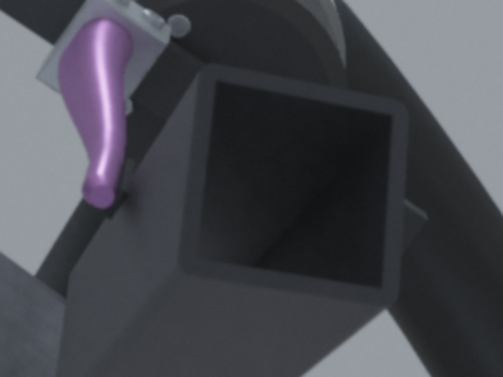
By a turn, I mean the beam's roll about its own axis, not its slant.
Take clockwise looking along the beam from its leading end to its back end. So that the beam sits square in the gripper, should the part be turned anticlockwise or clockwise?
Clockwise
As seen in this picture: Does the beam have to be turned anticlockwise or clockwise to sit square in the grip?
Clockwise
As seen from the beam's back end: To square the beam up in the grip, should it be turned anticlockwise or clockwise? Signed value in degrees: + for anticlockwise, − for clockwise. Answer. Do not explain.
22.2
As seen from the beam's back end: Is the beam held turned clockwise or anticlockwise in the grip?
Clockwise
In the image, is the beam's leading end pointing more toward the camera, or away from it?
Toward
